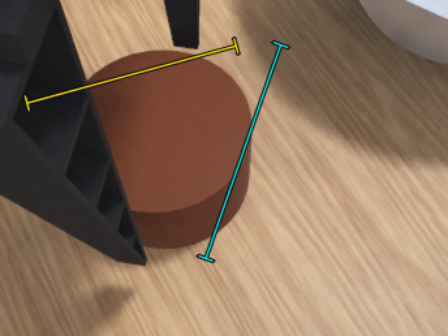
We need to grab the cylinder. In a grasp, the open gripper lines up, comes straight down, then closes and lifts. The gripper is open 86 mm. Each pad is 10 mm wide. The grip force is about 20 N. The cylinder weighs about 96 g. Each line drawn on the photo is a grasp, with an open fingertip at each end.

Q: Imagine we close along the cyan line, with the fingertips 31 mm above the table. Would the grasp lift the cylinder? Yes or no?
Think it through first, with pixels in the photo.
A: Open fingertips: (205, 258) and (280, 44)
Way in: clear.
The fingers overlap it by 4 mm from their tips.
They only catch its edge, so the first finger pushes it aside.
Answer: No
